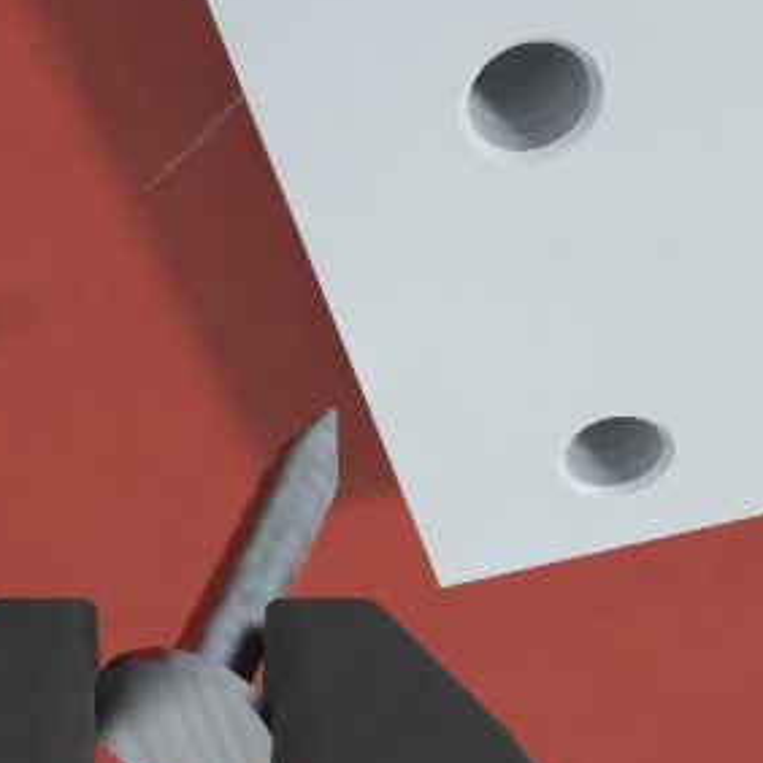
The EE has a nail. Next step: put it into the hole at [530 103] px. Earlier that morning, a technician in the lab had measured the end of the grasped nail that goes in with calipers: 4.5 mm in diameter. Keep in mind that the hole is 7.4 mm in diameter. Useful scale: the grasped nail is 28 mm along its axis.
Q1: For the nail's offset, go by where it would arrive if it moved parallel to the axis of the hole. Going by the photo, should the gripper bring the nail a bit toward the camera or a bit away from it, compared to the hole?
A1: A bit toward the camera, 13.4 mm.
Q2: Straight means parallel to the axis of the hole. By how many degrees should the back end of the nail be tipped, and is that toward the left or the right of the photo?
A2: 17.0°, toward the right.
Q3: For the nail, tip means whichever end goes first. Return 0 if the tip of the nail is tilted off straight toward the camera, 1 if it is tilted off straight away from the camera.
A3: 1
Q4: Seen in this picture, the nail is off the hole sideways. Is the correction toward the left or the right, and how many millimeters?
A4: Toward the right, 15.1 mm
